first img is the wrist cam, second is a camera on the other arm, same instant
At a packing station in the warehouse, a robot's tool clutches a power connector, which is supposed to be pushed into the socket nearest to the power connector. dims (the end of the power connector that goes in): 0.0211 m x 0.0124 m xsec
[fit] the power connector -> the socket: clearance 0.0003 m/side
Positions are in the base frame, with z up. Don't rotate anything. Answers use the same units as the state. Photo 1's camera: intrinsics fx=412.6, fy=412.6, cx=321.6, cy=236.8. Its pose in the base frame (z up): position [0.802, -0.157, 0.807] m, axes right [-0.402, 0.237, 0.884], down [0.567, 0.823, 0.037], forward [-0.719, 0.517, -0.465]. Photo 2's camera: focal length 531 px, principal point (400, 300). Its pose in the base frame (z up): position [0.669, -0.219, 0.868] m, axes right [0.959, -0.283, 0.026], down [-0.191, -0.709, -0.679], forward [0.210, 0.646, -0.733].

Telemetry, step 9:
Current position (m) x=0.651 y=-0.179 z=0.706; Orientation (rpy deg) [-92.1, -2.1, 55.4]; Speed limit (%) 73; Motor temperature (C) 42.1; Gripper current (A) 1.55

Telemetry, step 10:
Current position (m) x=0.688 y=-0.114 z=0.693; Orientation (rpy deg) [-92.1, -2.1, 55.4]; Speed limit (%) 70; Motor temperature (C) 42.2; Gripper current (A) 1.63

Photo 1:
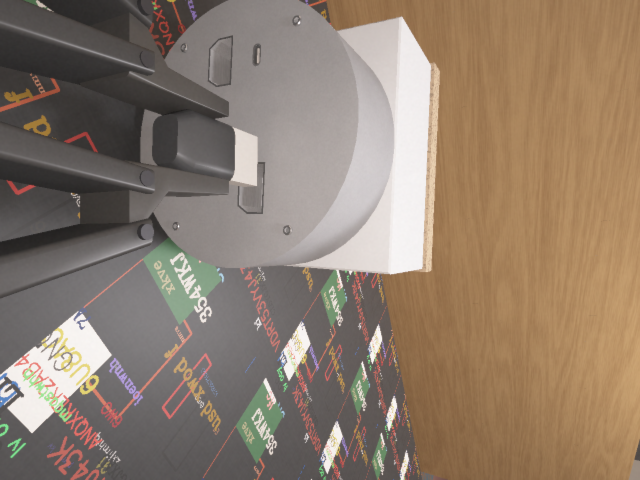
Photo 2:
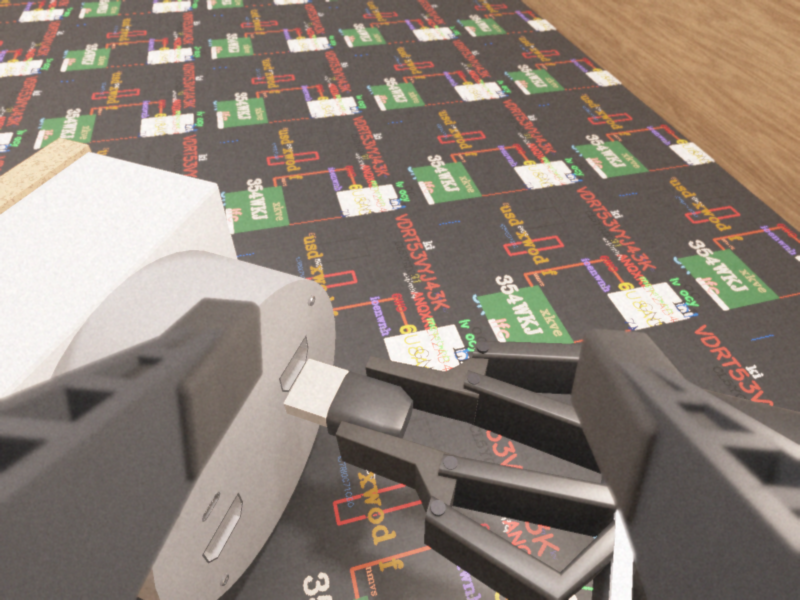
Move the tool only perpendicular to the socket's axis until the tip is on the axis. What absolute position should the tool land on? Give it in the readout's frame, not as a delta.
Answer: x=0.694 y=-0.106 z=0.691

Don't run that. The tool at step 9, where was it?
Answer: x=0.651 y=-0.179 z=0.706
